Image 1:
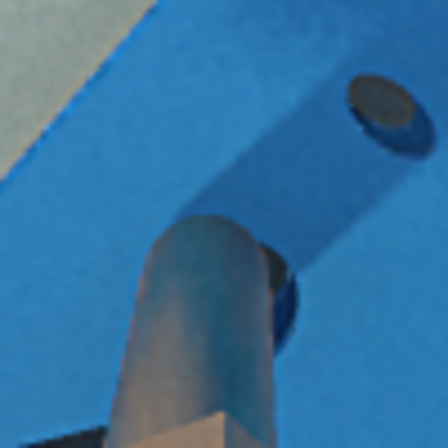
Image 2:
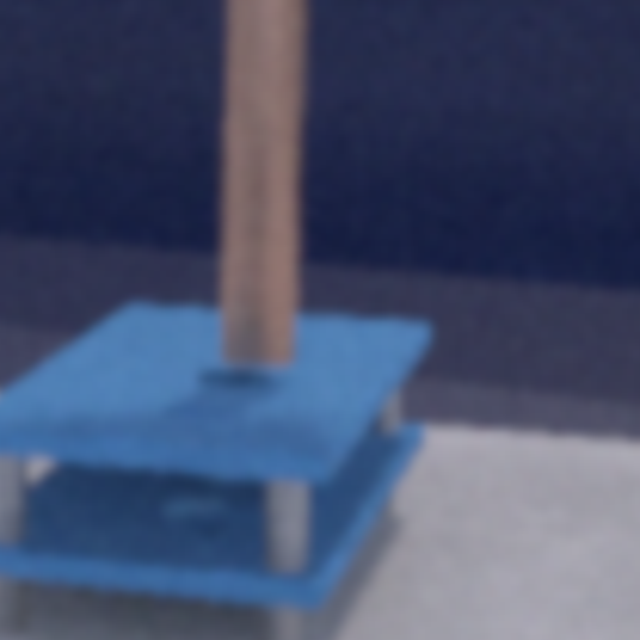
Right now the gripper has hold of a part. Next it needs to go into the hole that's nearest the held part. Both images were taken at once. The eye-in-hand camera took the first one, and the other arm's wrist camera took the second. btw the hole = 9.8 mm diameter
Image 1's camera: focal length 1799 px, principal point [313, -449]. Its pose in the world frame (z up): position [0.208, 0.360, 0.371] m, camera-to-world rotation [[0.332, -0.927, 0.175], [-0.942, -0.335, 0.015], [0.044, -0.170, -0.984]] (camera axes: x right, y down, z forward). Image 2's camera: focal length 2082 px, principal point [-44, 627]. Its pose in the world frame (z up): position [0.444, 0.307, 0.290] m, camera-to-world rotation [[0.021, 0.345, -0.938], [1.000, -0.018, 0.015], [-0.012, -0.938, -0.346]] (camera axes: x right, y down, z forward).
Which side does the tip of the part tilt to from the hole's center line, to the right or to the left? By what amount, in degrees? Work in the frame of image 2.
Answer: Right, 1 deg

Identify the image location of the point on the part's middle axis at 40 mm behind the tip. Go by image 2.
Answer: [266, 41]

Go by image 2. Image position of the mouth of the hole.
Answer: [232, 377]

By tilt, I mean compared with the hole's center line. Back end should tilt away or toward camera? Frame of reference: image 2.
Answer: toward

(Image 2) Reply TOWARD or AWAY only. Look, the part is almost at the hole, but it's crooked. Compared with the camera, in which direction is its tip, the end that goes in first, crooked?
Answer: TOWARD

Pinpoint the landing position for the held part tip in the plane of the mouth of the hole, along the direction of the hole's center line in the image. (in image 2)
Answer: [256, 380]

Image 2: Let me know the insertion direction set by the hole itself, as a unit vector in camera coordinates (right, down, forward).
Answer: [0.01, 0.94, 0.35]

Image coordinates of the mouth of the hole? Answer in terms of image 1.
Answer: [235, 304]

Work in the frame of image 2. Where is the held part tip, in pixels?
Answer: [257, 360]

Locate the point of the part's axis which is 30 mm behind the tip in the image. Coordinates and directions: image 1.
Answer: [193, 416]

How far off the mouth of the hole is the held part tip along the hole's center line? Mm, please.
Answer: 2.6 mm

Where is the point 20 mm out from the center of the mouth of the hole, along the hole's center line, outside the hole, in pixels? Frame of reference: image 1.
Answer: [236, 378]

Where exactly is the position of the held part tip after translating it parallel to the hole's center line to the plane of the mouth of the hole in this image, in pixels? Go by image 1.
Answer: [206, 272]

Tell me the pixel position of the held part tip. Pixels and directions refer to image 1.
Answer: [205, 280]

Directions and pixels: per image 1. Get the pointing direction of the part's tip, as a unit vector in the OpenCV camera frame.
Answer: [-0.04, 0.14, 0.99]

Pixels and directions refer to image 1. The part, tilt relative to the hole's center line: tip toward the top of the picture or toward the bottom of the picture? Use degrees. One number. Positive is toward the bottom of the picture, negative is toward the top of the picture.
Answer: -2
